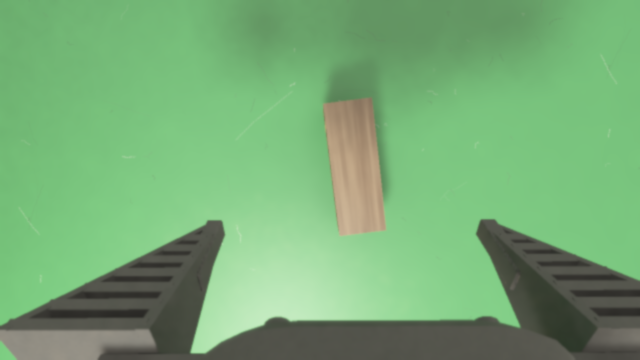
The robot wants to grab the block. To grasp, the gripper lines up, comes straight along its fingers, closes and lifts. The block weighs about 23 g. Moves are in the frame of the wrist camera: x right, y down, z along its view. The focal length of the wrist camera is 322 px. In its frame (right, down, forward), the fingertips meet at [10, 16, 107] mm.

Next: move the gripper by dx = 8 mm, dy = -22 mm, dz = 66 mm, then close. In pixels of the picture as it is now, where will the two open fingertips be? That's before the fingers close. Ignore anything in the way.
[275, 168] and [432, 167]

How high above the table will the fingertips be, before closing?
13 mm

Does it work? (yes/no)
yes

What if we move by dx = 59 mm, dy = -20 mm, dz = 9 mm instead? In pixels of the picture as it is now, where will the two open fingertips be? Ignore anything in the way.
[394, 168] and [628, 167]

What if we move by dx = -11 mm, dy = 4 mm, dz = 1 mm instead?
[192, 237] and [442, 236]
